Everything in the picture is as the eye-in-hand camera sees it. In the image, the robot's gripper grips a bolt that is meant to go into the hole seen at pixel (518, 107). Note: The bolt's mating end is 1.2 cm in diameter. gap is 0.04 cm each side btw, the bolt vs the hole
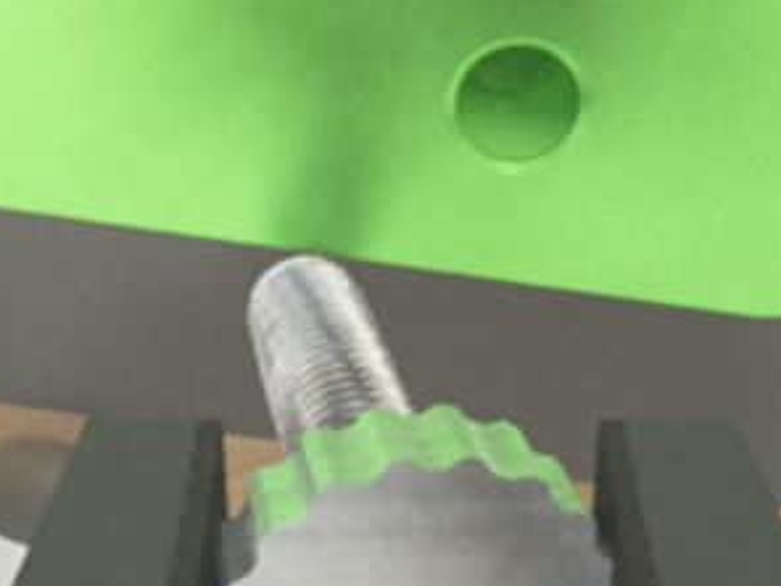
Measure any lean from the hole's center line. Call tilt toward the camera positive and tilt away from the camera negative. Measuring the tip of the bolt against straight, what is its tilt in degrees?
-7°

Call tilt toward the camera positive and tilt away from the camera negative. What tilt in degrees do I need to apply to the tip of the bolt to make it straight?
+7°

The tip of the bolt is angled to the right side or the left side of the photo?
It is angled to the left side.

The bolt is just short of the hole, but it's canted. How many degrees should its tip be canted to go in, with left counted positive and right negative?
-11°

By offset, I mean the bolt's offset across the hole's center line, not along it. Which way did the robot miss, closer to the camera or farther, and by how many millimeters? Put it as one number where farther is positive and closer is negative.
+18.5 mm

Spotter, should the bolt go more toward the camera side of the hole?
Yes

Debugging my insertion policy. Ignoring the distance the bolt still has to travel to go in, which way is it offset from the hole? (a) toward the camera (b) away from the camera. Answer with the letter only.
b

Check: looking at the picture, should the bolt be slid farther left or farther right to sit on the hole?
Farther right

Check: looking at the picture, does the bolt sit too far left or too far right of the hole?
Too far left
